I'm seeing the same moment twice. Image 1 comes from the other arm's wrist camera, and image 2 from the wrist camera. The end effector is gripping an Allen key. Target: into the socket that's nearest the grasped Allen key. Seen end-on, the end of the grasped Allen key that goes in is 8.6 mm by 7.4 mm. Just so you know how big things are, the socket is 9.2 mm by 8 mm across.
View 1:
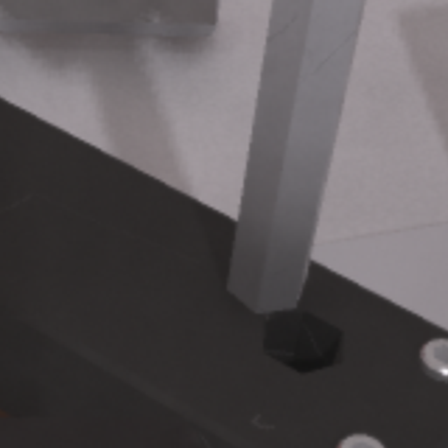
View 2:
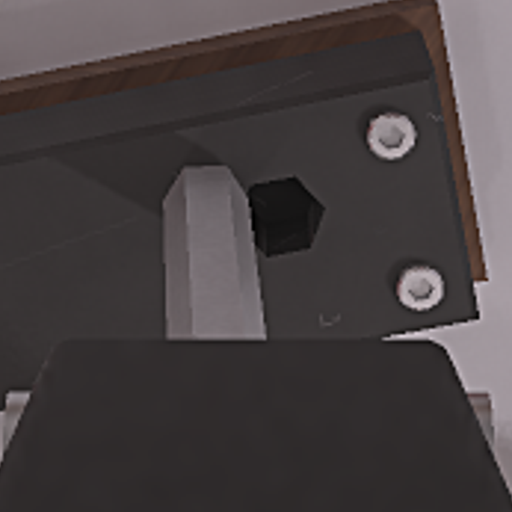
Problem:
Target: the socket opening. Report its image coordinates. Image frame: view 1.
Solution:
[303, 341]
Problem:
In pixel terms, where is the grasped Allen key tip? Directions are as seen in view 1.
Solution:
[265, 286]
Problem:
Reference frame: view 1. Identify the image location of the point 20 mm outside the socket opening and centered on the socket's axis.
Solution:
[338, 194]
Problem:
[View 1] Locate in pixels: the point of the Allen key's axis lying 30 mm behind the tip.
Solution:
[305, 76]
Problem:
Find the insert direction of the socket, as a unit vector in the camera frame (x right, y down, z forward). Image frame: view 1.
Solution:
[-0.04, 0.69, 0.72]
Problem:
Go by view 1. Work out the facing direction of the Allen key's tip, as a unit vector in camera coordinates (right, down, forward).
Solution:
[0.00, 0.61, 0.79]
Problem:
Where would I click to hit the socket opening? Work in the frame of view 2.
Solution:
[280, 217]
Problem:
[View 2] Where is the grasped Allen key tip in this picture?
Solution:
[205, 197]
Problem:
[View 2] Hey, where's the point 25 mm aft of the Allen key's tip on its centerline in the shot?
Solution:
[214, 317]
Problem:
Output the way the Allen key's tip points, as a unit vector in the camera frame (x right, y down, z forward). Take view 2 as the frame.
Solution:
[-0.05, -0.43, 0.90]
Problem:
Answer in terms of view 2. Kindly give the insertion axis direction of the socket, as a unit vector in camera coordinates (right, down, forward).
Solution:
[0.00, -0.34, 0.94]
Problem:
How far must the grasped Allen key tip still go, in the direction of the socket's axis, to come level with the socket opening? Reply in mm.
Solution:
0.6 mm
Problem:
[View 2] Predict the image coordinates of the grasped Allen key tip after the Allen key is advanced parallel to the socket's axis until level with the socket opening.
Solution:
[205, 196]
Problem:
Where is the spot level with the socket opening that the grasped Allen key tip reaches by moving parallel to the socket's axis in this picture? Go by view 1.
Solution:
[265, 290]
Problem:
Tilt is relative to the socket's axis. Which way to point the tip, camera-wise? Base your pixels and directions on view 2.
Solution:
Away from the camera.
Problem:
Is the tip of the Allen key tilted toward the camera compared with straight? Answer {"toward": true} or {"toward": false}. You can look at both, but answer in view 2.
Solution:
{"toward": true}
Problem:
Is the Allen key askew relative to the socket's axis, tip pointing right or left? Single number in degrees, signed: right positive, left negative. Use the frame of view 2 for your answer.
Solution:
-3
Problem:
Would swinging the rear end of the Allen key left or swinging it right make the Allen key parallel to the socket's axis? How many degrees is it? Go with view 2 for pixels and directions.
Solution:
left, 3°
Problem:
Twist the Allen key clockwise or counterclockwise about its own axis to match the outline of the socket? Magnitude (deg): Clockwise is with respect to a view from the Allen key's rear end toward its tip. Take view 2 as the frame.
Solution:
counterclockwise, 12°
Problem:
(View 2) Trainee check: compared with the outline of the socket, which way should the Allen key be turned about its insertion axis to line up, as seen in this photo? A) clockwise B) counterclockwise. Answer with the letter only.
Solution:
B
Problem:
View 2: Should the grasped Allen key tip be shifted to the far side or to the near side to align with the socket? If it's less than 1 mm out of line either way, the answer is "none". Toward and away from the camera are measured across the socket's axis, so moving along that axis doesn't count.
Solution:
far side
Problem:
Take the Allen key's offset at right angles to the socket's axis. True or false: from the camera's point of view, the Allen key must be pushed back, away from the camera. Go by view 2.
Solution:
True
